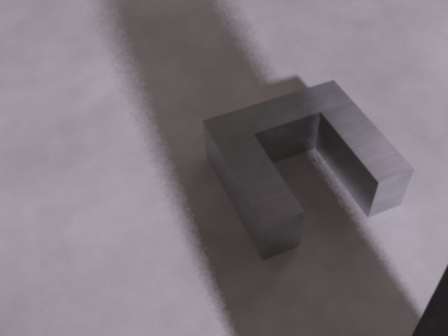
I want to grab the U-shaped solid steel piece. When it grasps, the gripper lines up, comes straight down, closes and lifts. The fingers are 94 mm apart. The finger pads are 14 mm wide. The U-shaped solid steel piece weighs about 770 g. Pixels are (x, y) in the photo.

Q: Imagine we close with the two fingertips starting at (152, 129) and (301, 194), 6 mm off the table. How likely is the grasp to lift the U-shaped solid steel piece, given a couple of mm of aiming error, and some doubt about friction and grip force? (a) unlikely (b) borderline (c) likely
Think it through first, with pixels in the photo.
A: Way in: clear.
The fingers overlap it by 22 mm from their tips.
Width at the pads: 40 mm
Once gripped, the pads press on it about 20° from head-on.
Weight: about 770 g
Center of mass: (296, 155), 30 mm horizontally from the middle of where it's gripped
The pads can hold that.
Answer: c
